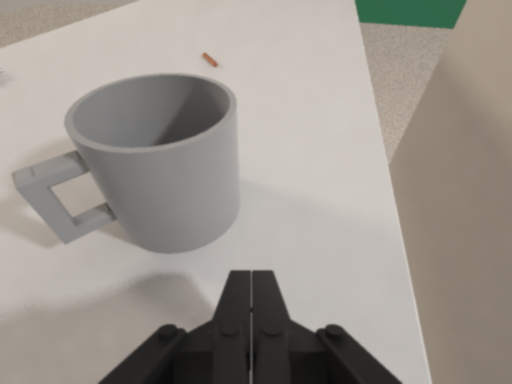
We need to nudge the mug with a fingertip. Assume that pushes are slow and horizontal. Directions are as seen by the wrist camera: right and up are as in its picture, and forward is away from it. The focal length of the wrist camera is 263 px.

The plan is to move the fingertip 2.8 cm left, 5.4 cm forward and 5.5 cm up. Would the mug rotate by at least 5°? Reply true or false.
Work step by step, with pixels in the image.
The push goes from [251, 296] to [209, 176].
In the image, it goes mostly up.
The center of mass is at [165, 173].
The push's line passes right of the center of mass.
Pushing up, right of the center of mass, turns it counterclockwise.
Answer: true

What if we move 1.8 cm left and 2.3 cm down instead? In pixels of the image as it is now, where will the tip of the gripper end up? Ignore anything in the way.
[209, 351]

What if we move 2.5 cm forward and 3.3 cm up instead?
[252, 215]

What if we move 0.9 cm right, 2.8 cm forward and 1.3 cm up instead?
[269, 250]
